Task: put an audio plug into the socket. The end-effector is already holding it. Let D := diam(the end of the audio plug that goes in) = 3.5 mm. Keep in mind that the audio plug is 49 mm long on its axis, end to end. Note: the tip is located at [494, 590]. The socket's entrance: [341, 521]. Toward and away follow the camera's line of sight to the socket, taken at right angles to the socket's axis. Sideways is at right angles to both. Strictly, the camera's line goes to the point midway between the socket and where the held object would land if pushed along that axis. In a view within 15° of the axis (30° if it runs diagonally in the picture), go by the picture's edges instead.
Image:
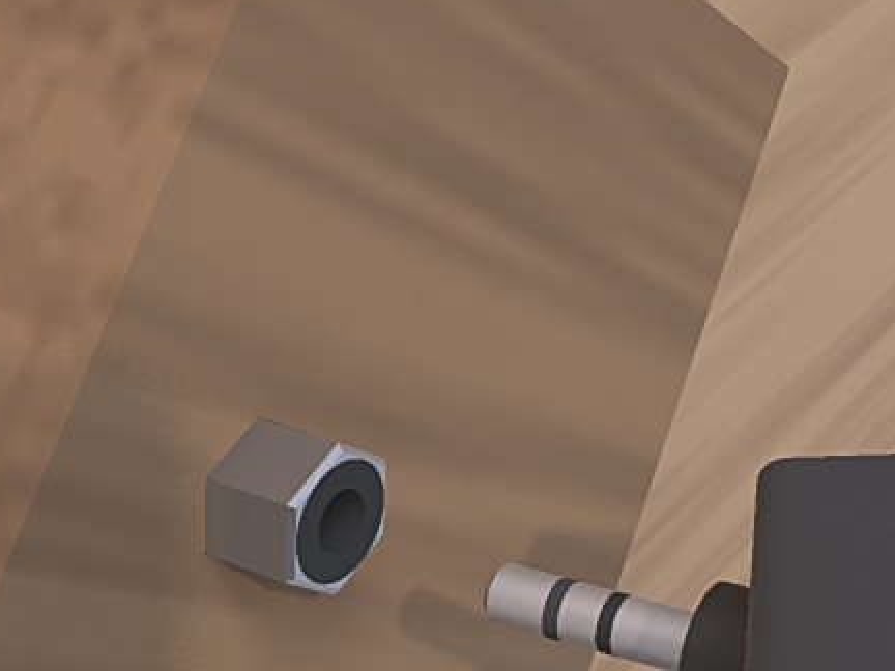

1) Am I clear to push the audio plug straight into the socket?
Not yet. Swing the audio plug's tail end 3.2° toward the bottom of the picture and 7.5° toward the viewer, pivoting on its tip. Move the audio plug 0.9 mm toward the top of the picture and 3.0 mm away from the viewer. Then push it straight in.

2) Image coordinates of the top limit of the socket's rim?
[353, 489]

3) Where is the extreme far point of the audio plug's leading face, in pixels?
[502, 593]

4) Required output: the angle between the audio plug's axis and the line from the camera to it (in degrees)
64.2

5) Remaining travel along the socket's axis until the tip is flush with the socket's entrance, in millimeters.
14.8 mm

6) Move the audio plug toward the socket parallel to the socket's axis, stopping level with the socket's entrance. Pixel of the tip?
[307, 525]

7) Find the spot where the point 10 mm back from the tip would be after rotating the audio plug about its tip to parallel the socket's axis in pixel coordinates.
[632, 638]
